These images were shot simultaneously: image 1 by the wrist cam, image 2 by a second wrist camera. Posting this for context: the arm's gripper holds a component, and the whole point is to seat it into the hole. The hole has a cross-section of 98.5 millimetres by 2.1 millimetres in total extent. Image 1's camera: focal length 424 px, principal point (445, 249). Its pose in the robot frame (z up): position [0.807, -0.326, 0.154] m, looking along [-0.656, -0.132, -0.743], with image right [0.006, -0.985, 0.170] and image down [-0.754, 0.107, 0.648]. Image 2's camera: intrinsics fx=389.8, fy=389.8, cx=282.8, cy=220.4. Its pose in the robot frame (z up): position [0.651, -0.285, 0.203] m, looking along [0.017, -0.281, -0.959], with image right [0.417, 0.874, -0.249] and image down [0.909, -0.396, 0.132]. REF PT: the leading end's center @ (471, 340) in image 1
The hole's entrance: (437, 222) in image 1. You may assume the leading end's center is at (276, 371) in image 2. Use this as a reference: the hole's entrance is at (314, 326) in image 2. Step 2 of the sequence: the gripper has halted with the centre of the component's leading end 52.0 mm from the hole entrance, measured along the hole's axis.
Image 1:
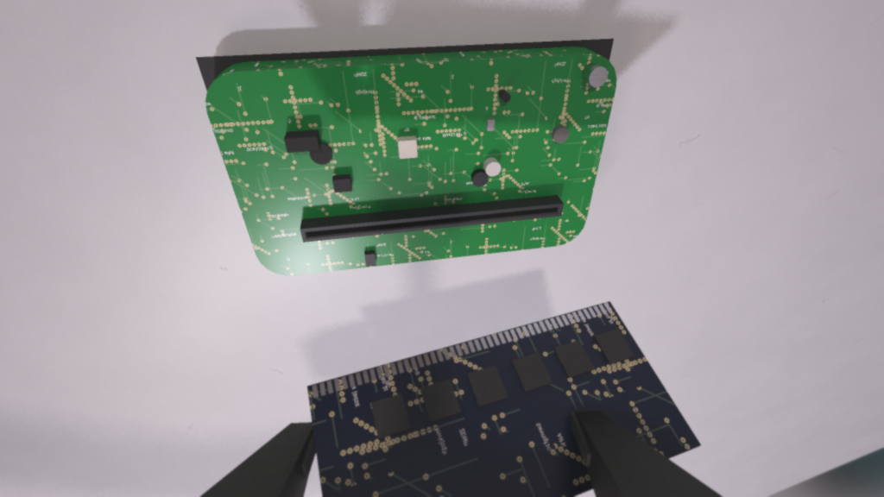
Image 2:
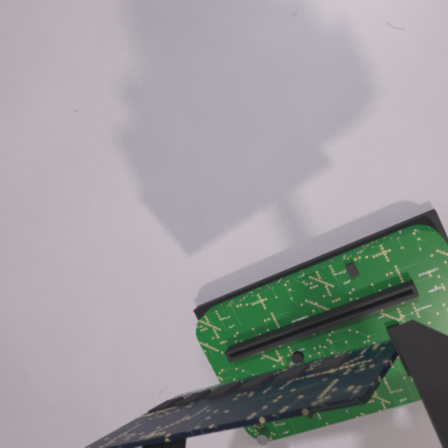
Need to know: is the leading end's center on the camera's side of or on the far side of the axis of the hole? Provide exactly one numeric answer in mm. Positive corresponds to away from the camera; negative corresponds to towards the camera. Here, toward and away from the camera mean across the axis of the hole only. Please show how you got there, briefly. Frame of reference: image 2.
Image 2: leading end at (276, 371), hole at (314, 326)
Image 1: leading end at (471, 340), hole at (437, 222)
Let g be the gap along the axis, d the offset away from image 2's camera, and s the offset to the right in image 2
s ≈ -8.7 mm
In image 2 it looks 19.1 mm out along the axis: 0.47 g + 0.88 d + 0.04 s = 19.1
In image 1 it looks 37.5 mm out along the axis: 0.55 g - 0.47 d - 0.69 s = 37.5
Solving: g = 52.3 mm, d = -5.8 mm
So: -5.8
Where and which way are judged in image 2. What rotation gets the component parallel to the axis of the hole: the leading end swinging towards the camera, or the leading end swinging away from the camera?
towards
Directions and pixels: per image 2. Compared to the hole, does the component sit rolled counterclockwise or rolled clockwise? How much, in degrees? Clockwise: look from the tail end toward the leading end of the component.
0 degrees
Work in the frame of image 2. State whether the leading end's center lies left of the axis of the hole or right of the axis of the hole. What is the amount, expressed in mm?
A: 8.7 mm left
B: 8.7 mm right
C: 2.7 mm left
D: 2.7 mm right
A
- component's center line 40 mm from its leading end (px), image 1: (527, 480)
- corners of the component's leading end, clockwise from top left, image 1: (316, 382), (603, 302), (601, 305), (317, 385)
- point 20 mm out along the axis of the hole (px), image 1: (446, 252)
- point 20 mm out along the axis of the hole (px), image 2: (308, 347)
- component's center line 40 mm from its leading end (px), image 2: (205, 422)
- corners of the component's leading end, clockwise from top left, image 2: (183, 393), (398, 337), (400, 342), (184, 397)
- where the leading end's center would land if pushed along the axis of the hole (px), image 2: (301, 310)
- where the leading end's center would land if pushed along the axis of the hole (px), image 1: (443, 242)
